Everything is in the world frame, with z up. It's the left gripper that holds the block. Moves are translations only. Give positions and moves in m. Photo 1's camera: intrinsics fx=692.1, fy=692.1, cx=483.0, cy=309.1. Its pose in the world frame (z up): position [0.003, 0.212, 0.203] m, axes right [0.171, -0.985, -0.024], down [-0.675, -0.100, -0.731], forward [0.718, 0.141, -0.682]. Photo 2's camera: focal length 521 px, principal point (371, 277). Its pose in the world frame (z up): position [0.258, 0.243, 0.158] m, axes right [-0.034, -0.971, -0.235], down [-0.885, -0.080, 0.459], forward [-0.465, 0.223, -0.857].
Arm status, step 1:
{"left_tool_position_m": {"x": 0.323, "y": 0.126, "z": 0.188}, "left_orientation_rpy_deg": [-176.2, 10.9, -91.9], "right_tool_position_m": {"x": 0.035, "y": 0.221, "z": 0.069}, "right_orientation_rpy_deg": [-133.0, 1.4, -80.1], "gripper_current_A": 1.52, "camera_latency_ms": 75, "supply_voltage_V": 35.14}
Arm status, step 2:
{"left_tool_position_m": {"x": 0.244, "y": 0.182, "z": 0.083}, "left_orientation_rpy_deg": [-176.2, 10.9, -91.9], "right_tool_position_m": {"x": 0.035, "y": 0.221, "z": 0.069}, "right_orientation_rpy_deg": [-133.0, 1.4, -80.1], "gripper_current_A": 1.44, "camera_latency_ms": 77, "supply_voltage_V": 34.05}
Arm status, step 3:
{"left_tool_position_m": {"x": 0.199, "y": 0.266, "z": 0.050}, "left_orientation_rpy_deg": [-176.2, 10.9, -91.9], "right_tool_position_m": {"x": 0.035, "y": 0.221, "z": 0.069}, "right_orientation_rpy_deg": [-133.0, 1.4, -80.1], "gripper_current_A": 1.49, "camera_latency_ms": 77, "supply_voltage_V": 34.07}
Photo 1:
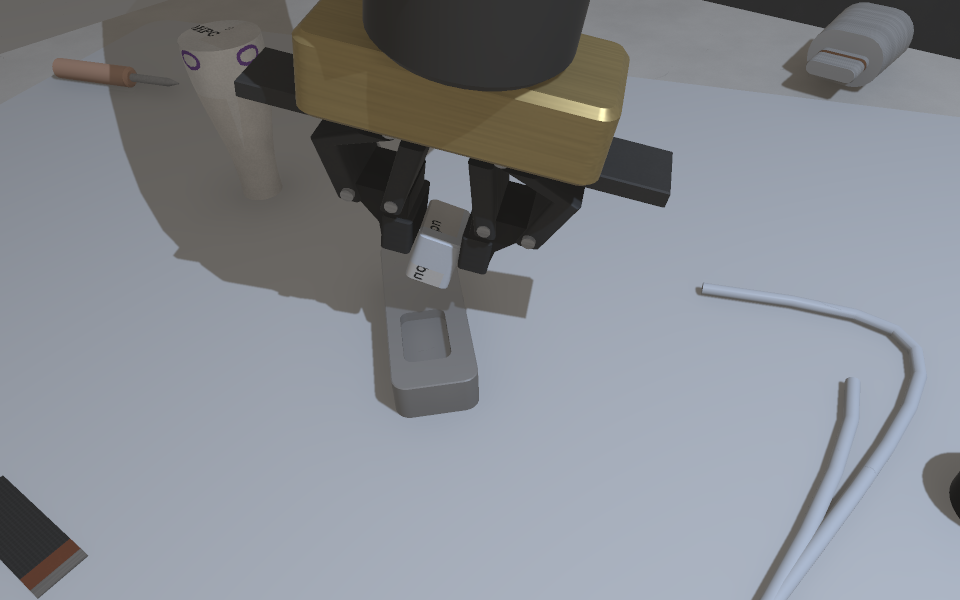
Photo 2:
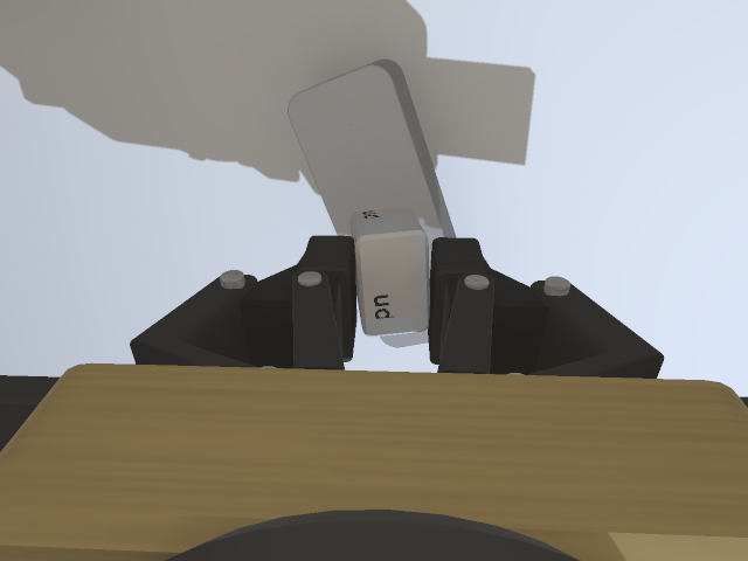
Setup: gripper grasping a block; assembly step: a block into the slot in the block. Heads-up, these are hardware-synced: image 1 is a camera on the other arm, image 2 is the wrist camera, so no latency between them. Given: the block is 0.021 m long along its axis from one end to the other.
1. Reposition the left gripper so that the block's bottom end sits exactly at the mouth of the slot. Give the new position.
{"x": 0.182, "y": 0.266, "z": 0.029}

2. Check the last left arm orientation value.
[-176.2, 10.9, -91.9]

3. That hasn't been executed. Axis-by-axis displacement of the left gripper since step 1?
{"x": -0.124, "y": 0.140, "z": -0.138}
